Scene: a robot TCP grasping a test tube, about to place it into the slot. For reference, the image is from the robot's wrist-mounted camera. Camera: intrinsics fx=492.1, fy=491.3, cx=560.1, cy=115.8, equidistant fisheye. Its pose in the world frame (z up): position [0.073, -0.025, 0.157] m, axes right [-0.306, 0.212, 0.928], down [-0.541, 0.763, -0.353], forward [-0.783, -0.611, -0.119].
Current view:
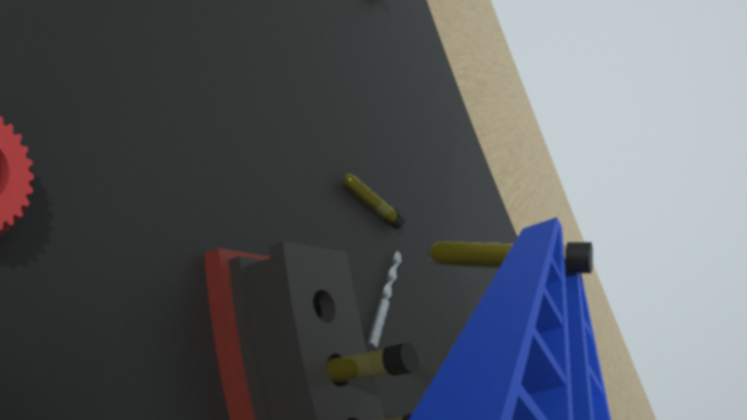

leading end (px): (430, 252)
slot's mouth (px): (324, 306)
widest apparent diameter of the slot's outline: 34 px
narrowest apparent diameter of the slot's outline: 21 px
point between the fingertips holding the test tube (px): (551, 247)
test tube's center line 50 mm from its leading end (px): (577, 257)
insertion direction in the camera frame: [-0.93, 0.35, 0.12]
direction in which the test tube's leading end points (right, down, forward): [-0.98, 0.04, 0.18]
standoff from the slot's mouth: 4.06 cm
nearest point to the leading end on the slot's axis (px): (420, 280)
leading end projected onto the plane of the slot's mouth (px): (339, 279)
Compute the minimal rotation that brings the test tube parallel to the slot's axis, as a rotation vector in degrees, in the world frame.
[17, 8, 0]
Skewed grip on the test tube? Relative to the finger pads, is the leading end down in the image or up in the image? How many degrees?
up, 16 degrees
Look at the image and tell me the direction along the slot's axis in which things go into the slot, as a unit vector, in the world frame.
[0.00, 0.00, -1.00]
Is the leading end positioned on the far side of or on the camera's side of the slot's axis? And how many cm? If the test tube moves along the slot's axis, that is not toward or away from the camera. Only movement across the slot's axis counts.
far side, 1.29 cm
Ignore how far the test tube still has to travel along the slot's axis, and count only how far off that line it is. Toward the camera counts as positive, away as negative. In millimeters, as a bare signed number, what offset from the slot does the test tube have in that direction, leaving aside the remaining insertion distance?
-12.9
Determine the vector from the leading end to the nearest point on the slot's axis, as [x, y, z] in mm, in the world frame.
[8.1, 12.8, 0.0]
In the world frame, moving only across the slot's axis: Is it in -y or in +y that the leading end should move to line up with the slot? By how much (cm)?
+y, 1.28 cm
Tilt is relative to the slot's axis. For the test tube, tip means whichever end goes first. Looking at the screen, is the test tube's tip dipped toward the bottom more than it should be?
No
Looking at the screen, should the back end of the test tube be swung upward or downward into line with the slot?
upward
